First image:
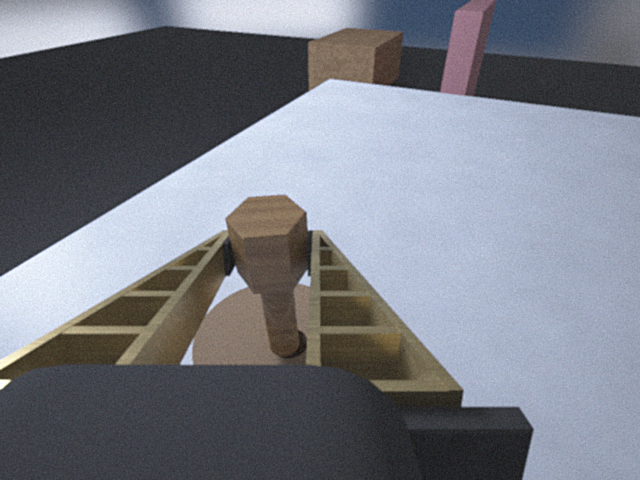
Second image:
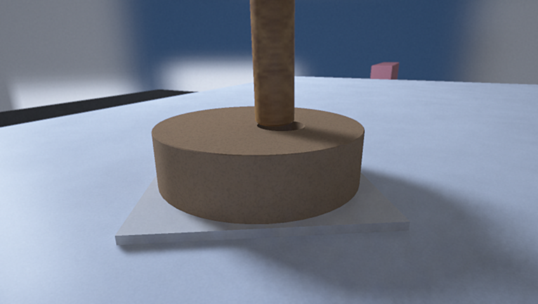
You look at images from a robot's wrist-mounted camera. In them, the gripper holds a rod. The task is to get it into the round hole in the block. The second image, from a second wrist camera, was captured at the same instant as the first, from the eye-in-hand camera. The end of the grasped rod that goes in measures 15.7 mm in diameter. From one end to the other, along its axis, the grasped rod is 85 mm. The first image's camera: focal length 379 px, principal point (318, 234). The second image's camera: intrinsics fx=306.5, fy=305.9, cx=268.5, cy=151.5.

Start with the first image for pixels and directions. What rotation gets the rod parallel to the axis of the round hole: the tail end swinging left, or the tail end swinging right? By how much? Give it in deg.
right, 2°
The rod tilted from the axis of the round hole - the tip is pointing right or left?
right
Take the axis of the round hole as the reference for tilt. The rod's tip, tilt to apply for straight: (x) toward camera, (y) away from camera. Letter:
x
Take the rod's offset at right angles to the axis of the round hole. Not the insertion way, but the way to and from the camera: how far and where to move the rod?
2.1 mm farther from the camera
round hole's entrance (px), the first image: (289, 342)
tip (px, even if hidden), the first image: (284, 344)
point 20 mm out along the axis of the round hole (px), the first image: (287, 317)
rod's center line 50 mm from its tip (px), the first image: (274, 277)
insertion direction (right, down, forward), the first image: [0.00, 0.80, 0.60]
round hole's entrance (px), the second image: (280, 125)
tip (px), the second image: (274, 121)
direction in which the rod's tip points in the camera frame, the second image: [0.03, 0.94, 0.35]
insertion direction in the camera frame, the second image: [0.00, 0.95, 0.31]
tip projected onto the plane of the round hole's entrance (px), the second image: (274, 126)
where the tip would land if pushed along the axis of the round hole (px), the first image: (284, 346)
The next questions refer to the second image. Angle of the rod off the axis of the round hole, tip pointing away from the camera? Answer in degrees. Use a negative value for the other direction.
3
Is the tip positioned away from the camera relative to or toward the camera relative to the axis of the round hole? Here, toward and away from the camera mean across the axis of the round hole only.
toward
